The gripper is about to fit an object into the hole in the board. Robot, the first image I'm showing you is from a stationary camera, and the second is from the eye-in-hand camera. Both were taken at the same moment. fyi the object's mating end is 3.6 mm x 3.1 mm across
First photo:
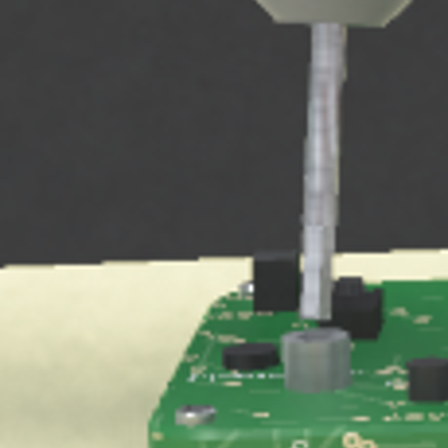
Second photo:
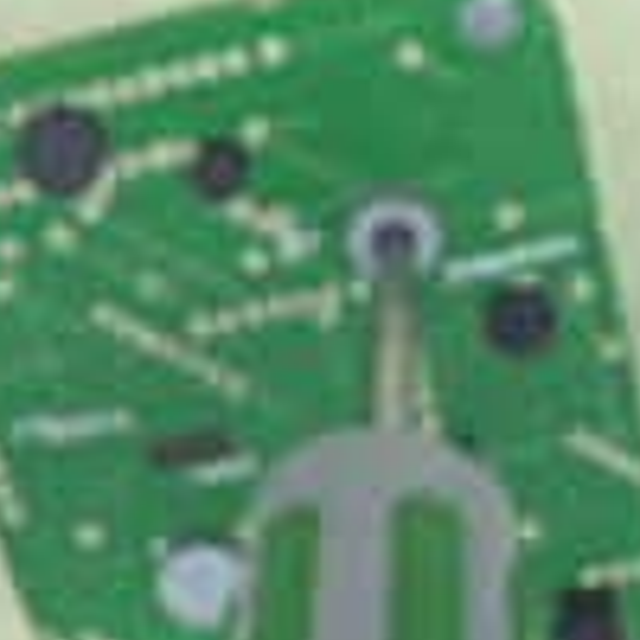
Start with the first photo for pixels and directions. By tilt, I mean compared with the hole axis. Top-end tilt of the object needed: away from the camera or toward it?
The top end needs tilting 11° toward the camera.
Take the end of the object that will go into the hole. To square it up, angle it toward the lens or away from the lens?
Away from the lens
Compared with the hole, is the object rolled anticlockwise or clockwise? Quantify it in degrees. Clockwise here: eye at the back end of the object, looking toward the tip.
Unclear from this view: somewhere between 37° clockwise and 1° clockwise. I'd look again from closer, or from another side.
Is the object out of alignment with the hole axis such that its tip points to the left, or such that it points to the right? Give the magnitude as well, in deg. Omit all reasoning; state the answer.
7° left
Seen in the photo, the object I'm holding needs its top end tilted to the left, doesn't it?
Yes
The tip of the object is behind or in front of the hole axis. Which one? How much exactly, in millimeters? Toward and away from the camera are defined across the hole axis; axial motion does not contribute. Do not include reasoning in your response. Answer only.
1 mm behind
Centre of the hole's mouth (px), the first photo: (315,336)
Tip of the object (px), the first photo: (314,320)
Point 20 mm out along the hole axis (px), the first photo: (303,149)
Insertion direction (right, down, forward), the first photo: [0.08, 0.99, 0.15]
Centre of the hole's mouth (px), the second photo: (393,242)
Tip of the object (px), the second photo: (396,256)
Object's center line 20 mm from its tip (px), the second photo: (388,404)
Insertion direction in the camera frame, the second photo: [0.02, -0.40, 0.92]
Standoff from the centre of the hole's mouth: 2 mm
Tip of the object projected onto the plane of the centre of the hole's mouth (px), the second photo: (396,249)
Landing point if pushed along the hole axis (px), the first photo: (315,334)
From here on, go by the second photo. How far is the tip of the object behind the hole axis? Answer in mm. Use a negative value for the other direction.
1
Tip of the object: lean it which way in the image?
Left
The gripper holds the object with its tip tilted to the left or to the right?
The tip is tilted to the right.
